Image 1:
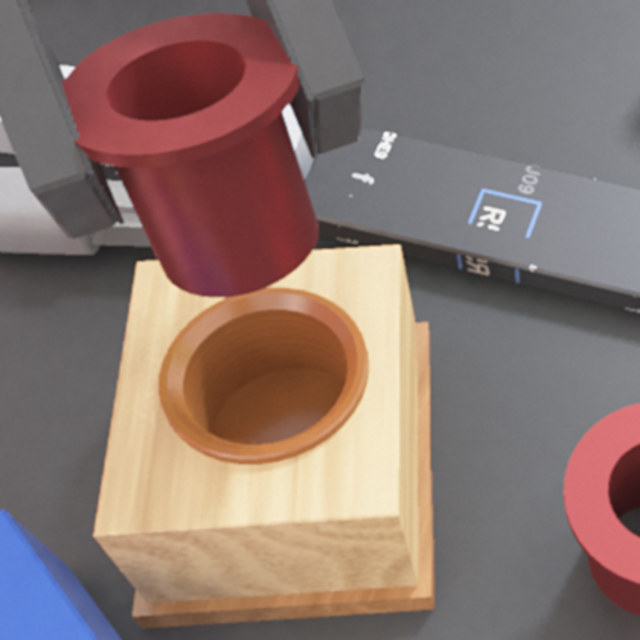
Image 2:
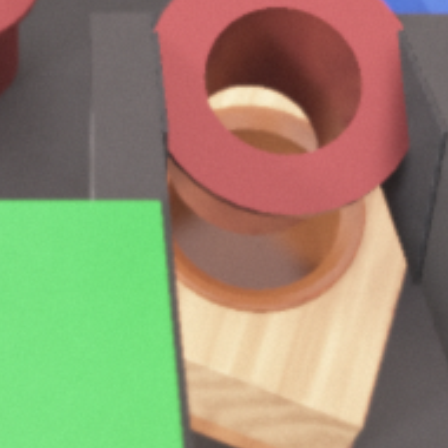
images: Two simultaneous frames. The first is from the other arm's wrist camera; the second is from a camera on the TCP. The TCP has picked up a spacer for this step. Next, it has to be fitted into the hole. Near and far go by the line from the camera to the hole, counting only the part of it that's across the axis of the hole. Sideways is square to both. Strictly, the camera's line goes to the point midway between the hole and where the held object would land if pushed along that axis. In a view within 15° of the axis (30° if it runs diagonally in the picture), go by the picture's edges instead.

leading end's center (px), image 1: (240, 242)
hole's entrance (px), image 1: (262, 367)
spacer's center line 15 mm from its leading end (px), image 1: (208, 162)
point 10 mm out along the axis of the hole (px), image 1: (248, 332)
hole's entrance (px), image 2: (254, 200)
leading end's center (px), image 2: (251, 149)
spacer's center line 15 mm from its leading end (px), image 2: (266, 115)
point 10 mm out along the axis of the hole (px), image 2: (262, 173)
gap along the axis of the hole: 25.9 mm
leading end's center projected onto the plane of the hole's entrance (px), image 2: (231, 223)
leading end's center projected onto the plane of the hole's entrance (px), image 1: (277, 343)
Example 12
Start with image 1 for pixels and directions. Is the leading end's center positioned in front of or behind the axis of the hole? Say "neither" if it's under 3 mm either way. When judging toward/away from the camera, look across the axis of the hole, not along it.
behind
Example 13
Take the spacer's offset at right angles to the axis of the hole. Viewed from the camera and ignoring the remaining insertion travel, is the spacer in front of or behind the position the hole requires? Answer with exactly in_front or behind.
behind
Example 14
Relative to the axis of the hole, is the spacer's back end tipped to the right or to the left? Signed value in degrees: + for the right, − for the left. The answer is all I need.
0
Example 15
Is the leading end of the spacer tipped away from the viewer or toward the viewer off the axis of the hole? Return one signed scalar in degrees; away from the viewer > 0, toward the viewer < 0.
-9
